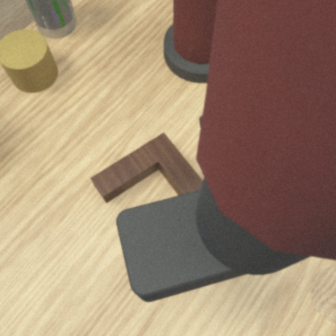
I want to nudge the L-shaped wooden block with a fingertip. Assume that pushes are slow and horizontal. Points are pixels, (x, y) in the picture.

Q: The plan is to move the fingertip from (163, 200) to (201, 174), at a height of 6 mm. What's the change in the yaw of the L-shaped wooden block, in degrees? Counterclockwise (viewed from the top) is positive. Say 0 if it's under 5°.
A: 31
